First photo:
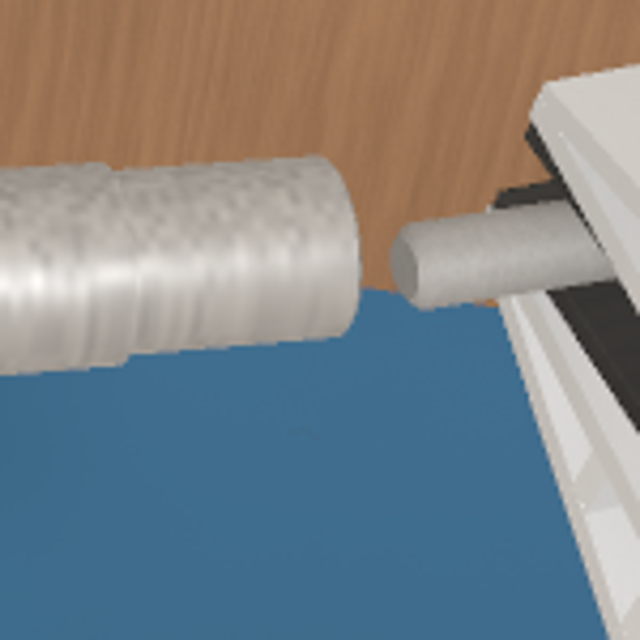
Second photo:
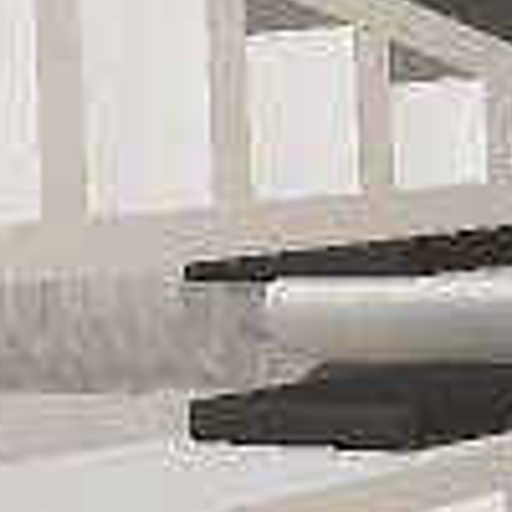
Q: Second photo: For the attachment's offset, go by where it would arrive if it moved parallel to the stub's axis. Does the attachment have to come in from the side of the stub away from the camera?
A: Yes

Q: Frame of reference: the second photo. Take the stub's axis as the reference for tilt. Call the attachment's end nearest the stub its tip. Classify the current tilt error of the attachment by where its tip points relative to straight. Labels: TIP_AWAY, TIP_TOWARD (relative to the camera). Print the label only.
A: TIP_TOWARD

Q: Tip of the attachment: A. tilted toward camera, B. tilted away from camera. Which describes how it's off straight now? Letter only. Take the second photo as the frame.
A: A

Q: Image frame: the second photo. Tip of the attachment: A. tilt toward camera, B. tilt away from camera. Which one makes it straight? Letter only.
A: B

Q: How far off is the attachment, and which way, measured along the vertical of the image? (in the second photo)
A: 1.3 mm toward the top

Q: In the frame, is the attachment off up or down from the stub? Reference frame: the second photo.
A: up

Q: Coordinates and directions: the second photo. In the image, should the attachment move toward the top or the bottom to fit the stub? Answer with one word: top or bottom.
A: bottom
